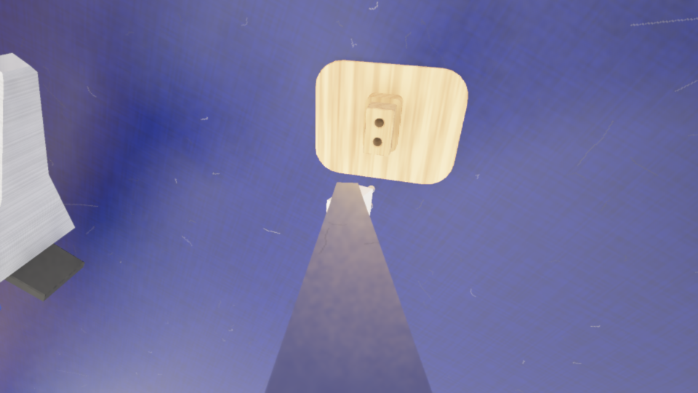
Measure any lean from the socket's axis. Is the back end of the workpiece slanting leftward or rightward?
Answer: It slants leftward.

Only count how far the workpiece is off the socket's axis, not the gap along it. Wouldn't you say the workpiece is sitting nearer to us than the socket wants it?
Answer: No

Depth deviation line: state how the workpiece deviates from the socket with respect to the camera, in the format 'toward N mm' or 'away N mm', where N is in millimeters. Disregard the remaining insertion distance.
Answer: away 29 mm
